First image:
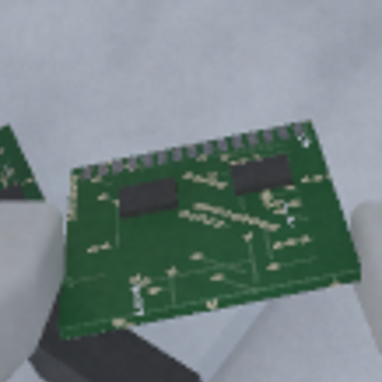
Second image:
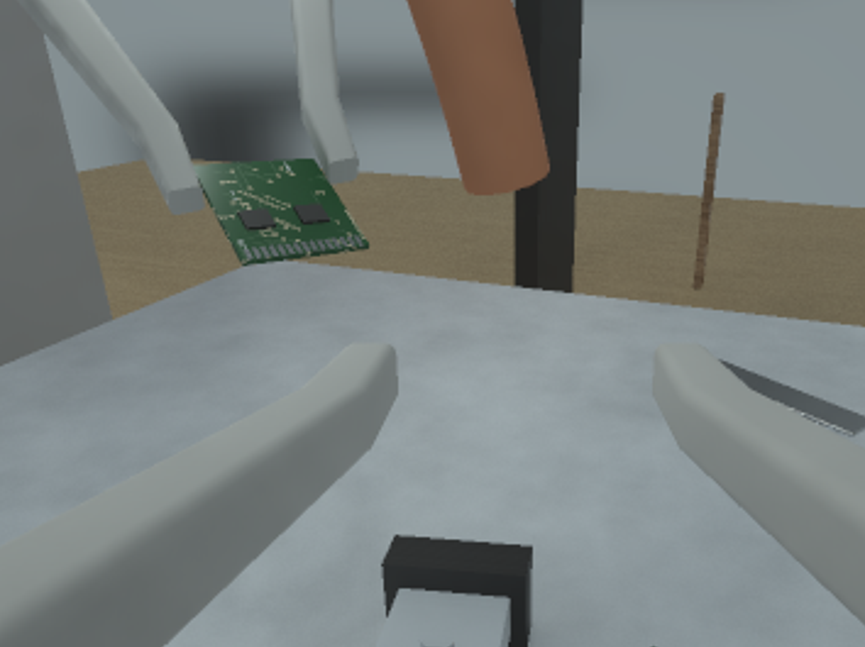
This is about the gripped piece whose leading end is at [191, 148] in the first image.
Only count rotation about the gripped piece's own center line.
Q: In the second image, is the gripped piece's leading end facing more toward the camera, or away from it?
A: Toward

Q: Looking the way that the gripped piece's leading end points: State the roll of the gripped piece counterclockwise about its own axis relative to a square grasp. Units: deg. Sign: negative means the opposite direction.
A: 11

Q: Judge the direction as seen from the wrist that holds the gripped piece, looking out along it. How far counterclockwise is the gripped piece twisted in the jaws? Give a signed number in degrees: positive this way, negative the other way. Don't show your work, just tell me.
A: 11

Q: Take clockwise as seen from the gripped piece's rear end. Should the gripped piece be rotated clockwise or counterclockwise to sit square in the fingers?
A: Clockwise

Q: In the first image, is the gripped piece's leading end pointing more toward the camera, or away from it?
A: Away
